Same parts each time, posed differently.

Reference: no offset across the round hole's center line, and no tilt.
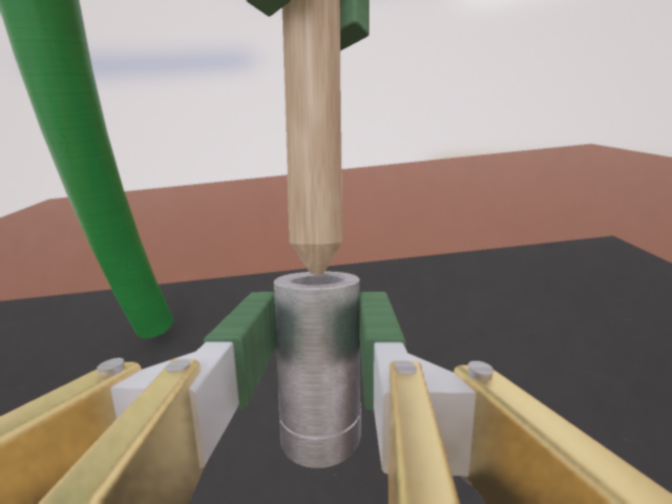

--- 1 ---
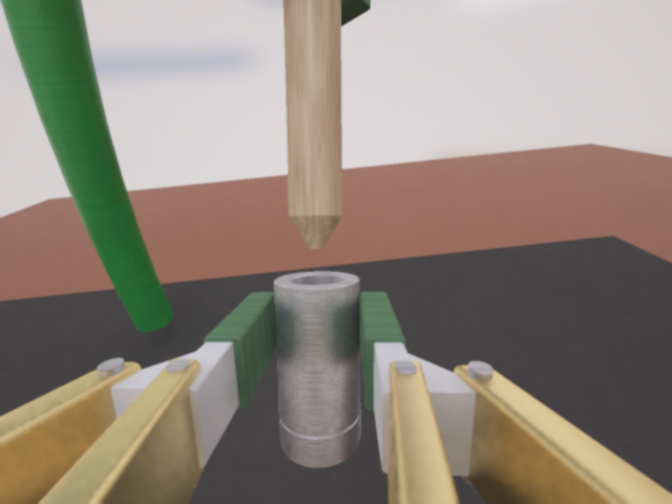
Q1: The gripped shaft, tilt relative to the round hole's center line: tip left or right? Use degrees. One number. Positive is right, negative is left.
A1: -0.3
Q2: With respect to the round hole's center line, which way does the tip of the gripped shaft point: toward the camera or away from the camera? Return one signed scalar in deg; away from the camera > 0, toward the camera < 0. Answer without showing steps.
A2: -0.3
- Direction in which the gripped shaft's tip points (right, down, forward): [0.01, 1.00, 0.10]

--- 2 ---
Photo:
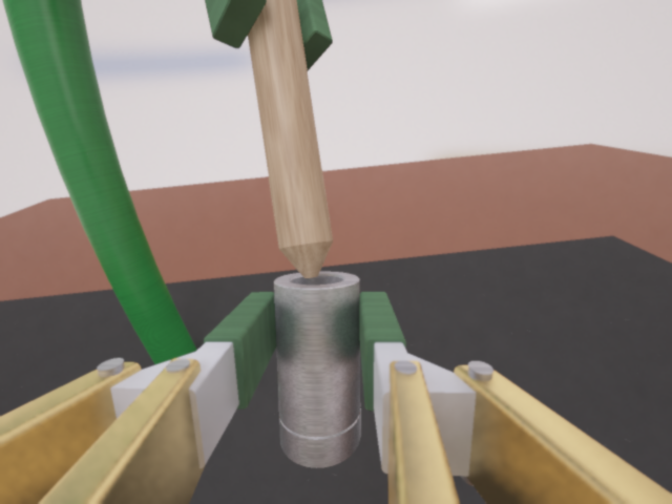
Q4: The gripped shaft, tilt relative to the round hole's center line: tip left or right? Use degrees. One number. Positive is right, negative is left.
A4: 7.2
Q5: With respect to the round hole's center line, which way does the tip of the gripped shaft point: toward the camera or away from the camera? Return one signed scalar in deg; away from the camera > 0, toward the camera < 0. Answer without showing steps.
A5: -7.1
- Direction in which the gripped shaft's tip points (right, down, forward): [0.15, 0.99, -0.01]

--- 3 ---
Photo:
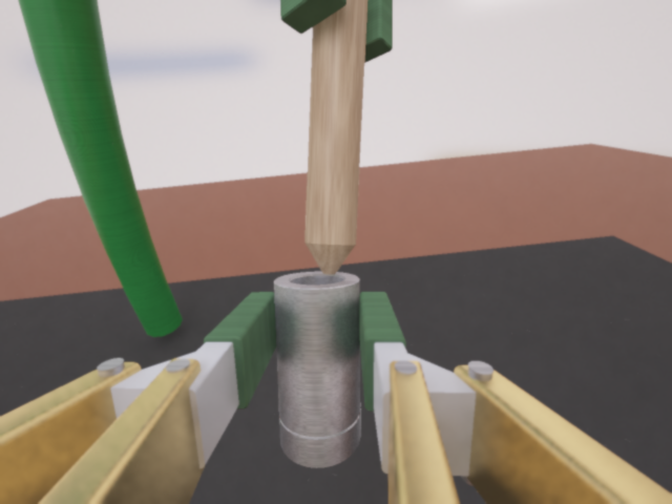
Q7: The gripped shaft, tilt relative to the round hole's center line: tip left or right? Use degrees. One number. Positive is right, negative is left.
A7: -3.5
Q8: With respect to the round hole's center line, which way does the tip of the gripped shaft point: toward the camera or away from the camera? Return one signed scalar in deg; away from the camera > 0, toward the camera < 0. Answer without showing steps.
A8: -1.7
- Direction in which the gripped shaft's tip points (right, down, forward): [-0.04, 1.00, 0.07]

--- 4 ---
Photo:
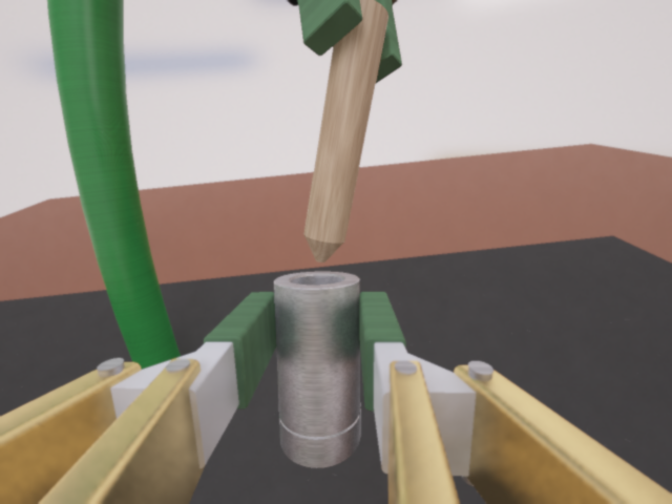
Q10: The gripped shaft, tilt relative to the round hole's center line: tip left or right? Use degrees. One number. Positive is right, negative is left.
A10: -10.6
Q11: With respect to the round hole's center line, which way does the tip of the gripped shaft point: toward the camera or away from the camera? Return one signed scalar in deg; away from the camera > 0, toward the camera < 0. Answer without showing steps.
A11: 9.4
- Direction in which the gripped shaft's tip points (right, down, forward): [-0.18, 0.95, 0.25]

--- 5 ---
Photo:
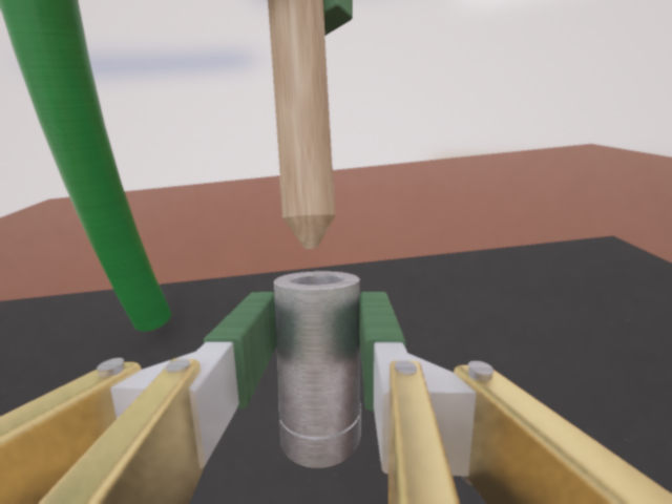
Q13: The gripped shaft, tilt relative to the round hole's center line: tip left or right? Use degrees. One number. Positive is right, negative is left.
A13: 2.3
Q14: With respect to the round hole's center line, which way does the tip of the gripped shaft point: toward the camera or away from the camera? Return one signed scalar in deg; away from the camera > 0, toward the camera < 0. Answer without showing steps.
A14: -2.3
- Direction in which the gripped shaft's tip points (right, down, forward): [0.06, 1.00, 0.06]

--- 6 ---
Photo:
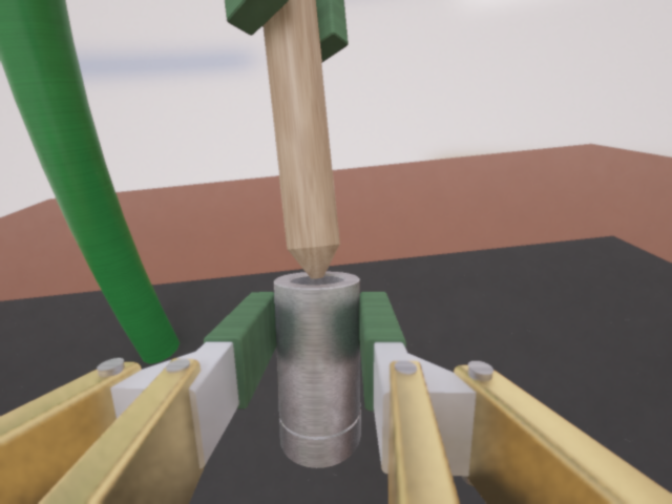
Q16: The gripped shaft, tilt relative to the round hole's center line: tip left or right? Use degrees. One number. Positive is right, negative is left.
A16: 4.7
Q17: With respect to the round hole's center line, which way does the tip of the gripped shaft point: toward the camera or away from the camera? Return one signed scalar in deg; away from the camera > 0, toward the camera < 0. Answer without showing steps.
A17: -3.2
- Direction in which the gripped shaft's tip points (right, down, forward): [0.10, 0.99, 0.05]

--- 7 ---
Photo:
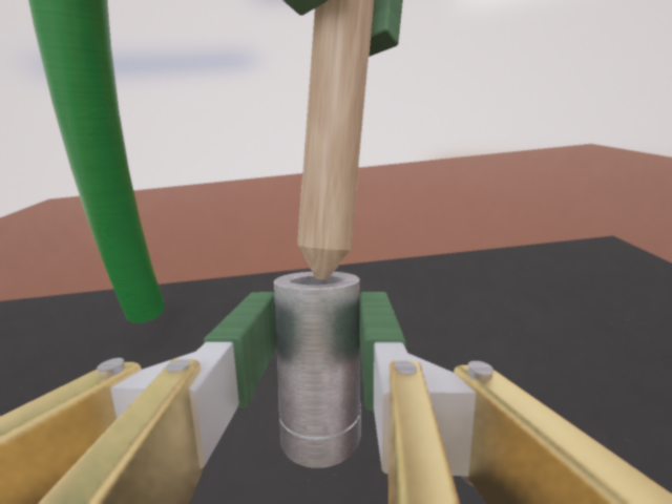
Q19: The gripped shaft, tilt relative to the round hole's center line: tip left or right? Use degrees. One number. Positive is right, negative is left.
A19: -5.8
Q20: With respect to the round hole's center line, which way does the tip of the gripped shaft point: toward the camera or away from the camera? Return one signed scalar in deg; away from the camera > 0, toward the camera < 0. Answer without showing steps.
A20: -0.1
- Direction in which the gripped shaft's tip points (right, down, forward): [-0.09, 0.99, 0.09]
